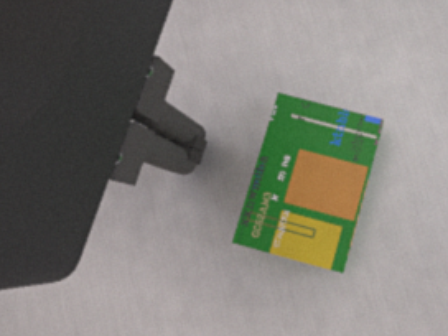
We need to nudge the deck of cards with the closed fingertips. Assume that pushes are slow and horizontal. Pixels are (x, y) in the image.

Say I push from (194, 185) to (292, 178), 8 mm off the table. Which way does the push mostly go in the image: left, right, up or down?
right

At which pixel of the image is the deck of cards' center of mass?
(311, 181)

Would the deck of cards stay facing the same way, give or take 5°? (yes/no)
yes
